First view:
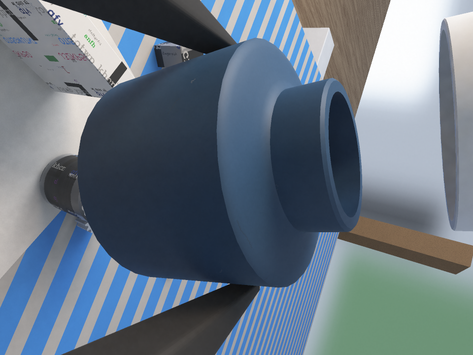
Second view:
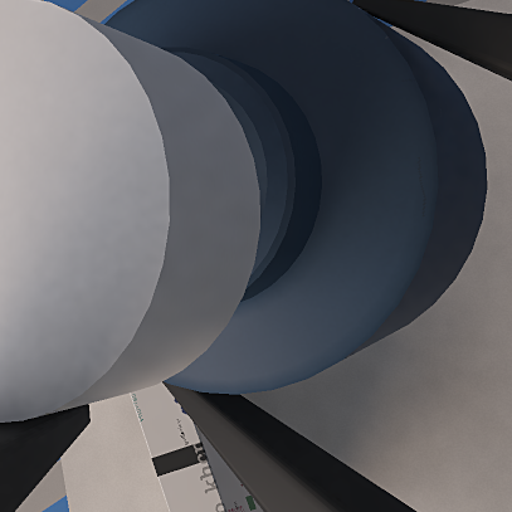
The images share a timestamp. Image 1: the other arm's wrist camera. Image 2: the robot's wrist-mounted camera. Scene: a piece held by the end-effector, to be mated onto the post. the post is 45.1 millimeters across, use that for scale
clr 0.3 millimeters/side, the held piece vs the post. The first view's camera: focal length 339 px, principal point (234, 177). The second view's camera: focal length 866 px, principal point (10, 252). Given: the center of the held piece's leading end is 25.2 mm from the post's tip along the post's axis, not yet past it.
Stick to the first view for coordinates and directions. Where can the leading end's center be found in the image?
(446, 127)
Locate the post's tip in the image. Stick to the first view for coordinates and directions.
(346, 154)
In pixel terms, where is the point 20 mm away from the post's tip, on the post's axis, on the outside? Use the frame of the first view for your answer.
(423, 145)
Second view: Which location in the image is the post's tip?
(158, 183)
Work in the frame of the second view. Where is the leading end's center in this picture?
(89, 217)
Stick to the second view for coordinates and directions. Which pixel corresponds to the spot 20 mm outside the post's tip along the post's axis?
(96, 182)
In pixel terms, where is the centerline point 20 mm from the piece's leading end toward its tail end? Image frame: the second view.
(4, 211)
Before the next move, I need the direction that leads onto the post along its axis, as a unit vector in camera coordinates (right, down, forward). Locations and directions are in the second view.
[0.59, -0.05, 0.80]
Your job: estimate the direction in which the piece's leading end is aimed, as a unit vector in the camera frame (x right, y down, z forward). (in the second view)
[0.60, 0.00, 0.80]
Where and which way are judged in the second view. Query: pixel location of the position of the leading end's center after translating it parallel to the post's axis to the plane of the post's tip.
(168, 214)
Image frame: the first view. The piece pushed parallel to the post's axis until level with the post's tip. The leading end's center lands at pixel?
(342, 142)
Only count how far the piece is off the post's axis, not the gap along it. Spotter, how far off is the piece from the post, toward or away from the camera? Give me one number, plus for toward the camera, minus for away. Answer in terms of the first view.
+3.9 mm
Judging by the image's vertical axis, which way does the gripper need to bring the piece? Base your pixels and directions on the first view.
Down
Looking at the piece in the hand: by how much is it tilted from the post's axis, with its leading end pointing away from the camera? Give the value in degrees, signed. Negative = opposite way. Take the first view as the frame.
-2
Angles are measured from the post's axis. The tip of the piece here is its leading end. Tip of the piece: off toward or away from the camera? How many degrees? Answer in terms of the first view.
Toward, 2°
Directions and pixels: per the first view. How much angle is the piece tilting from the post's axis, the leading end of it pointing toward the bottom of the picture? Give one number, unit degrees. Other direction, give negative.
-3
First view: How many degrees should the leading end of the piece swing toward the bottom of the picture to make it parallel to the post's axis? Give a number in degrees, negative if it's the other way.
3
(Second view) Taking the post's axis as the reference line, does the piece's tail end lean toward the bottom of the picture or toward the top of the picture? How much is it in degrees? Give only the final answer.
up, 3°
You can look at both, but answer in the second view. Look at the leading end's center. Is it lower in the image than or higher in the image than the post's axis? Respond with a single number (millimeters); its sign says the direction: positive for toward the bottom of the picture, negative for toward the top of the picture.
5.1
